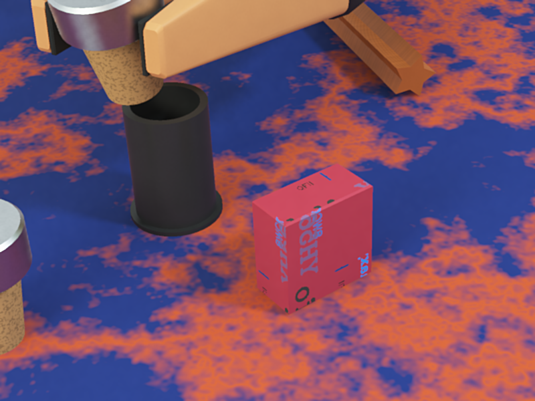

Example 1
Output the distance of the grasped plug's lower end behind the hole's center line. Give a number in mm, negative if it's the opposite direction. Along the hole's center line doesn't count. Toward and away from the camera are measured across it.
-13
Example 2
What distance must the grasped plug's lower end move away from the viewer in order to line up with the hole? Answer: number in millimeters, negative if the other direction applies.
+13
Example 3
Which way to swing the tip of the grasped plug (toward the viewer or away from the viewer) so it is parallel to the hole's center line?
toward
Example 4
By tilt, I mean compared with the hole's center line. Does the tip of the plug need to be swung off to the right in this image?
No.
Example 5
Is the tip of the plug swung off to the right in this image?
Yes.
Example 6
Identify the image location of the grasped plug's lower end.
(134, 85)
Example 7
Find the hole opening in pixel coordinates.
(165, 102)
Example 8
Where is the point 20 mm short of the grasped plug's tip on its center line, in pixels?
(117, 34)
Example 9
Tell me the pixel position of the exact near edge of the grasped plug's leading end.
(137, 103)
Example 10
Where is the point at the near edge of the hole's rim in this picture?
(167, 120)
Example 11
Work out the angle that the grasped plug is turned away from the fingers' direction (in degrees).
107
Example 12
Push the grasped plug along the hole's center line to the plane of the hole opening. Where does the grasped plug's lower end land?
(140, 125)
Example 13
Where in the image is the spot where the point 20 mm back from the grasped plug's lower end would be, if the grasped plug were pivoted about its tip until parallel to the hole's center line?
(127, 25)
